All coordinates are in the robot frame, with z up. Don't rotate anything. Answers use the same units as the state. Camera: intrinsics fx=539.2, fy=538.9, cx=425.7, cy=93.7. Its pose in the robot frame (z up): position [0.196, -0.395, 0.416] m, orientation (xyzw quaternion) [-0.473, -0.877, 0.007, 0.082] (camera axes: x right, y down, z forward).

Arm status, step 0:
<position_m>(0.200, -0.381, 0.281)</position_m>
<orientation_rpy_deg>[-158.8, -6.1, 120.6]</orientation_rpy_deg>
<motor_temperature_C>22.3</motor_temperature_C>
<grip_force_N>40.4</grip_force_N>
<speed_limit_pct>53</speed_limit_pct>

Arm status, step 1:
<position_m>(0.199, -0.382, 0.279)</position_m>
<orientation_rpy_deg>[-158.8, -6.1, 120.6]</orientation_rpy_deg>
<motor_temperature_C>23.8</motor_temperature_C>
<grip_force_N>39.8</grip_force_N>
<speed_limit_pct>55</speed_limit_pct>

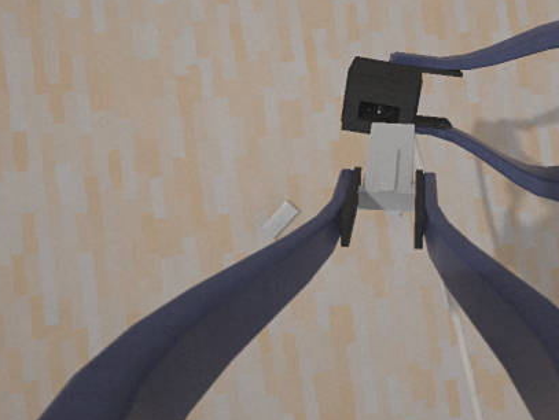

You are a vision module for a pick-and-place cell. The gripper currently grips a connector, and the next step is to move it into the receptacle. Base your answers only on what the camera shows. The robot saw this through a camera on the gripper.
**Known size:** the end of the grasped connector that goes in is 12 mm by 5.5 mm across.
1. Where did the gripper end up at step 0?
(0.200, -0.381, 0.281)

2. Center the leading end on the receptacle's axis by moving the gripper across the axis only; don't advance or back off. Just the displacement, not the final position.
(0.002, -0.005, 0.000)

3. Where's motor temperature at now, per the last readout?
23.8 C

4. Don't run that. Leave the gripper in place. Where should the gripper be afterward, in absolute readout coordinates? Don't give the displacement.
(0.199, -0.382, 0.279)
